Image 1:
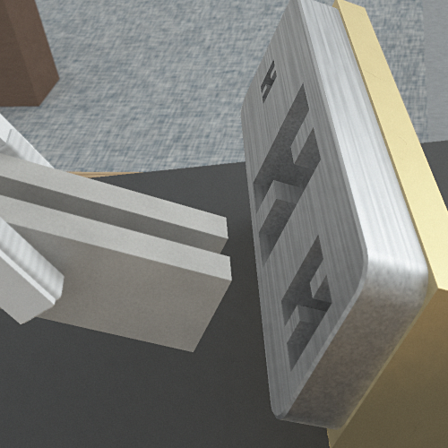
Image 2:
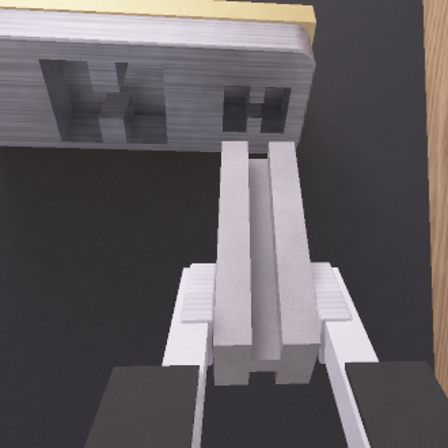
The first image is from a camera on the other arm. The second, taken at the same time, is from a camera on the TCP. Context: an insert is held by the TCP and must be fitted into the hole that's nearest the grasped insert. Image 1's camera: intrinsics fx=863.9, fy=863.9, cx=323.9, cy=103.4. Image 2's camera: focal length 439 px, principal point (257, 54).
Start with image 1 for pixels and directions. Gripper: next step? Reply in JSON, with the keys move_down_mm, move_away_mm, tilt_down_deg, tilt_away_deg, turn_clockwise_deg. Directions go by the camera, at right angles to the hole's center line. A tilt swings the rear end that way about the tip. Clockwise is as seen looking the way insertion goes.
{"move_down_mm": -1.1, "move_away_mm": -1.2, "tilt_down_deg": 1, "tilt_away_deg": 1, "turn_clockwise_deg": 2}
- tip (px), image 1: (210, 283)
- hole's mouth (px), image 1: (304, 301)
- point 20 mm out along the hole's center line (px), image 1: (248, 288)
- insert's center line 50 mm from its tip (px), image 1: (53, 243)
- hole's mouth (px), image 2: (255, 110)
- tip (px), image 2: (256, 165)
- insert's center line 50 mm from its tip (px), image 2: (261, 278)
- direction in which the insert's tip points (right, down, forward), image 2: [-0.03, -0.59, 0.81]
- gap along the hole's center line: 32.4 mm
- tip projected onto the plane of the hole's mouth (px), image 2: (254, 112)
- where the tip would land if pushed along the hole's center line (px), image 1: (302, 304)

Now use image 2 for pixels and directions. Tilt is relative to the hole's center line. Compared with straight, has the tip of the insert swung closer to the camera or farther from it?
farther

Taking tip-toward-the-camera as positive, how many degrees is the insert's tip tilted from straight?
-1.6 degrees
